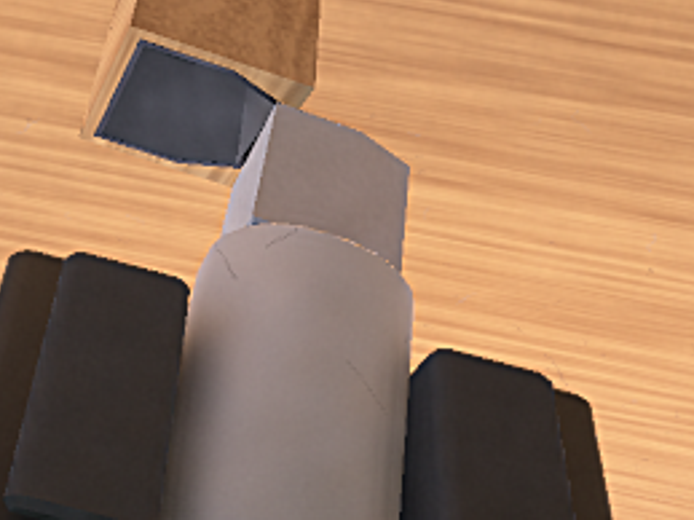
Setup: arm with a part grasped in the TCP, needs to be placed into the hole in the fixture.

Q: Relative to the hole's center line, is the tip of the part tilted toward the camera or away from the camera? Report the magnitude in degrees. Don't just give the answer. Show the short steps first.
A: Tip at [320, 168]
20 mm back along its center line: [283, 392]
If it were straight, that would be at [308, 400]
The difference has a component of 2.4 px toward the camera
At about 5.42 px/mm, that's 2.4 / 5.42 = 0.4 mm
Its tail end leans asin(0.4 / 20) = 1° that way, so its tip points away from the camera
Answer: Away, 1°
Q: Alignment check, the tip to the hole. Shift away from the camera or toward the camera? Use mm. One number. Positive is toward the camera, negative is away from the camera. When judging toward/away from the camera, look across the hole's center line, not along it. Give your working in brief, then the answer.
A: Tip at [320, 168], hole at [189, 114]
Gap along the axis ≈ 1.8 mm
Pushed straight in, it lands at [321, 151]
Its miss has a component of 18.2 px away from the camera
Scale that way ≈ 6.41 px/mm
Offset = 18.2 / 6.41 = 2.8 mm
Answer: 2.8
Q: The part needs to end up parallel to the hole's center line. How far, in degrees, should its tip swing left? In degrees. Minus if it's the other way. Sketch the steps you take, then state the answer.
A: Tip at [320, 168]
20 mm back along its center line: [283, 392]
If it were straight, that would be at [308, 400]
The difference has a component of 25.8 px left
At about 13.67 px/mm, that's 25.8 / 13.67 = 1.9 mm
Its tail end leans asin(1.9 / 20) = 5° that way, so its tip points right
Answer: 5
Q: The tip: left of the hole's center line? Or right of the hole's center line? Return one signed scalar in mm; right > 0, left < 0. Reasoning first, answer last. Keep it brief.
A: Tip at [320, 168], hole at [189, 114]
Gap along the axis ≈ 1.8 mm
Pushed straight in, it lands at [321, 151]
Its miss has a component of 136.0 px right
Scale that way ≈ 11.07 px/mm
Offset = 136.0 / 11.07 = 12.3 mm
Answer: 12.3
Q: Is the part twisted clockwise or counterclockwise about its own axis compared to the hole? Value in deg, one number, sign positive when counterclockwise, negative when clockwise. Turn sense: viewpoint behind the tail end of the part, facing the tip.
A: 5
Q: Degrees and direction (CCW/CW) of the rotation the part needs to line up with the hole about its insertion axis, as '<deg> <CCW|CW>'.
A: 5 CW
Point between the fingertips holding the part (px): [274, 368]
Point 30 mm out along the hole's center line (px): [123, 478]
